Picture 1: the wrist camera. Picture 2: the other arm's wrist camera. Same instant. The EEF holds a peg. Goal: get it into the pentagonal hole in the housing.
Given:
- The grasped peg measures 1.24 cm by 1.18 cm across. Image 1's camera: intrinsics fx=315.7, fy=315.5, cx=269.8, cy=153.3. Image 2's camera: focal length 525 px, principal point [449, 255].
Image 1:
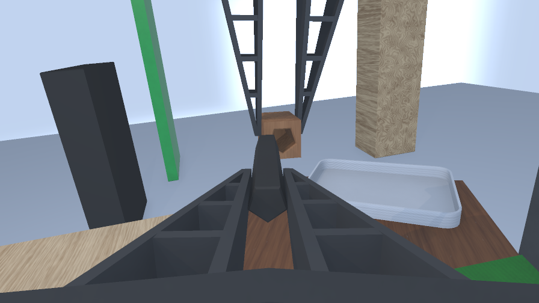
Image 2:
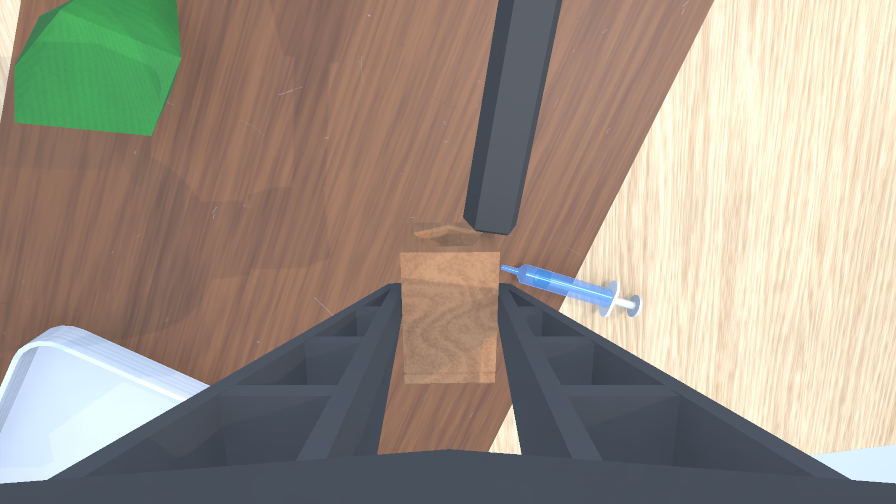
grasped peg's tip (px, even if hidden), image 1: [266, 144]
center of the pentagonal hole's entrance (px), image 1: [282, 140]
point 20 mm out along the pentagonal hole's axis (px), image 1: [290, 150]
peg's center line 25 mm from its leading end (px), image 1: [267, 156]
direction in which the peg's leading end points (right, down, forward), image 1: [-0.01, -0.26, 0.97]
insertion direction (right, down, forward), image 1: [-0.16, -0.28, 0.95]
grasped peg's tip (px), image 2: [489, 226]
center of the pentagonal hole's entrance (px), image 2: [448, 236]
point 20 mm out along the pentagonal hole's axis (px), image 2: [449, 146]
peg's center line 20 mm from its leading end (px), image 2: [506, 138]
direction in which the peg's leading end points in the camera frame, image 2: [-0.14, 0.91, 0.38]
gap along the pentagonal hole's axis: 2.0 mm
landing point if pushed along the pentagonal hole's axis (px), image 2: [489, 234]
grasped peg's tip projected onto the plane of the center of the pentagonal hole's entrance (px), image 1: [266, 143]
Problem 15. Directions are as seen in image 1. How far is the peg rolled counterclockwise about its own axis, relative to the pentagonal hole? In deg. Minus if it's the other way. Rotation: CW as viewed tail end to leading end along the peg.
-2
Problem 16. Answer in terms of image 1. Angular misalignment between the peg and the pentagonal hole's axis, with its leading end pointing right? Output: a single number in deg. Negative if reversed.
8
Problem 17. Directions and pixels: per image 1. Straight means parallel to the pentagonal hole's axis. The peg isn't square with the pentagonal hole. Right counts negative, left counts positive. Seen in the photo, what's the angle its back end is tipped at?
8°
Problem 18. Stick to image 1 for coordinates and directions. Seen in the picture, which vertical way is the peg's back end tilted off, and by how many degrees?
Up, 2°
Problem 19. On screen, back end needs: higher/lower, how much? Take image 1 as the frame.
Lower, 2°
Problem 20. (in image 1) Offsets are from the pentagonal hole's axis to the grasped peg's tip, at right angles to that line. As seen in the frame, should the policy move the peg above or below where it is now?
Above
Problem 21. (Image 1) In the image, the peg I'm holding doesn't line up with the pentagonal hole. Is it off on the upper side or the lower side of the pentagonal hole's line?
lower
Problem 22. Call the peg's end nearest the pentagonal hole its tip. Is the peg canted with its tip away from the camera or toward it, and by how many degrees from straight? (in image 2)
Tip away from the camera, 2°
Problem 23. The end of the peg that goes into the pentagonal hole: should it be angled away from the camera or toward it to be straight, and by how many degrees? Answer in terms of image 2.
Toward the camera, 2°
